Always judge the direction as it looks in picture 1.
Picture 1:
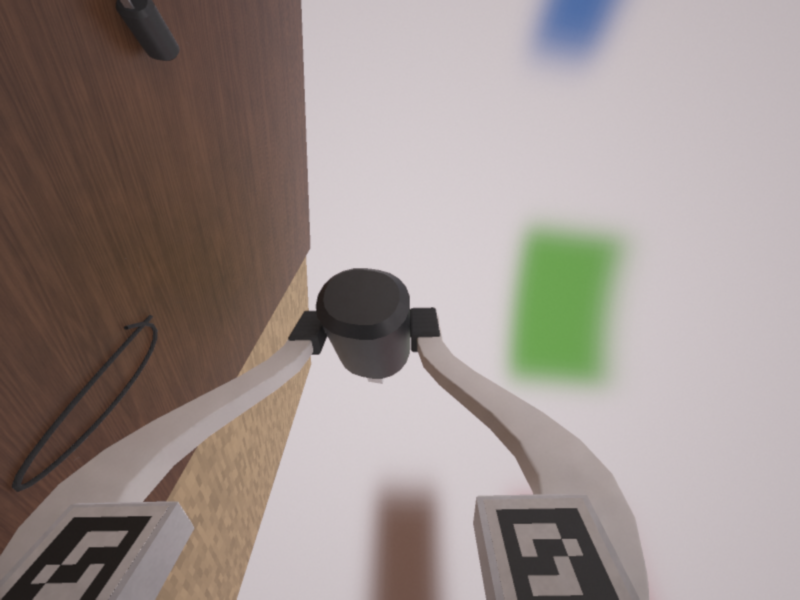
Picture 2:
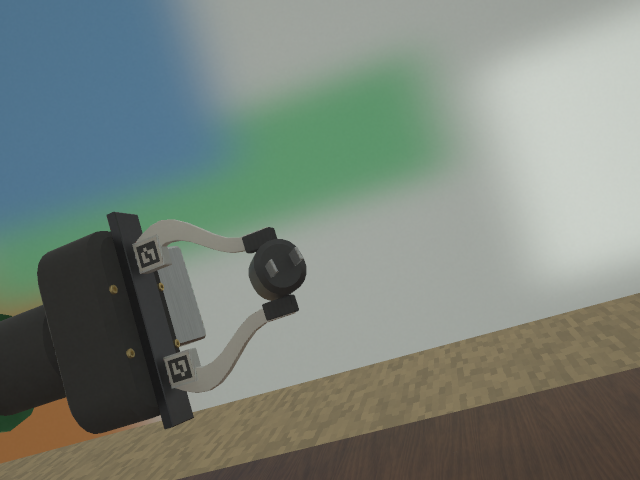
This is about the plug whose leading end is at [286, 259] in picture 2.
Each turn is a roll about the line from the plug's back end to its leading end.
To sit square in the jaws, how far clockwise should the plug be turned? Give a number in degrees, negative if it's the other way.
-11
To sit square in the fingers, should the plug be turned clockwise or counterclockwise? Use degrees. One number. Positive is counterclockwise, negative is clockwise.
11
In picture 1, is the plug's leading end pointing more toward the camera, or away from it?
away
